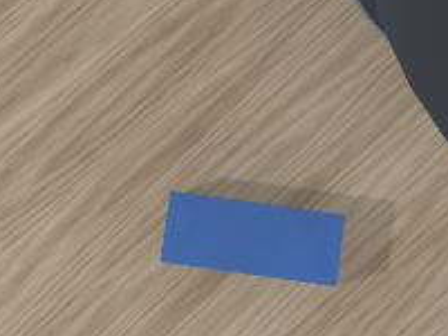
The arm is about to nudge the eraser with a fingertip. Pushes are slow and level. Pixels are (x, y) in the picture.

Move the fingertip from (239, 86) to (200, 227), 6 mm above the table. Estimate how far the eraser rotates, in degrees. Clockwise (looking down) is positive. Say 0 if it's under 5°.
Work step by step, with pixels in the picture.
In the picture, it goes mostly down.
The center of mass is at (253, 238).
The push's line passes left of the center of mass.
Pushing down, left of the center of mass, turns it counterclockwise.
Answer: -32
